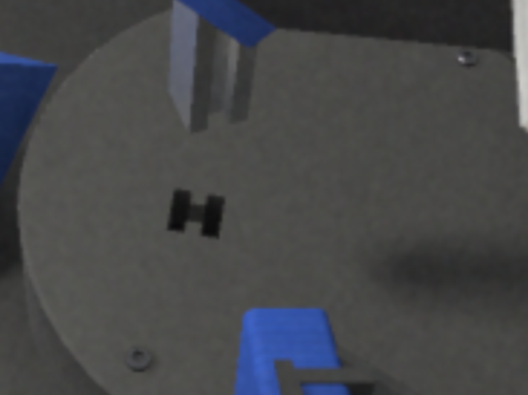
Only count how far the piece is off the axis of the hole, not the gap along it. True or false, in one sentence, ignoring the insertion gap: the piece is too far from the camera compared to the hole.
False, it is not too far from the camera.

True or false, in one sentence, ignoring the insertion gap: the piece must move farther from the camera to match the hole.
True, it must move farther from the camera.

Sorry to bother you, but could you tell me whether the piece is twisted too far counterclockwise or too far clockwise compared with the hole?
Counterclockwise

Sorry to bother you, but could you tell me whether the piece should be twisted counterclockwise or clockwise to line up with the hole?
Clockwise
